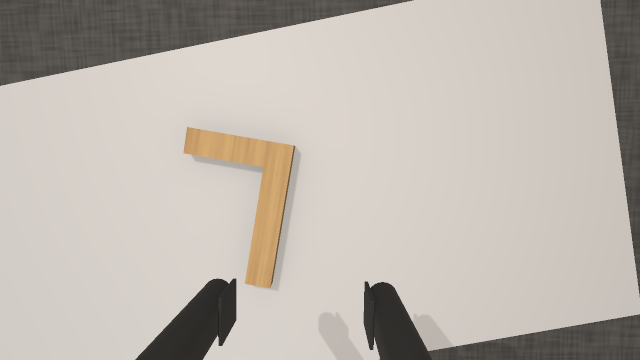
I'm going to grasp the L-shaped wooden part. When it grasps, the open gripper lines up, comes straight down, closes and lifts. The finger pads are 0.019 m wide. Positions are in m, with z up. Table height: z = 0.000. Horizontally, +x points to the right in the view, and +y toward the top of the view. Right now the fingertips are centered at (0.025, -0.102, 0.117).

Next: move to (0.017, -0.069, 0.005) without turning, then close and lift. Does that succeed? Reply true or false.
false

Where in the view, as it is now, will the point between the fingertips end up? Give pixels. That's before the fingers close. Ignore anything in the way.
(301, 194)
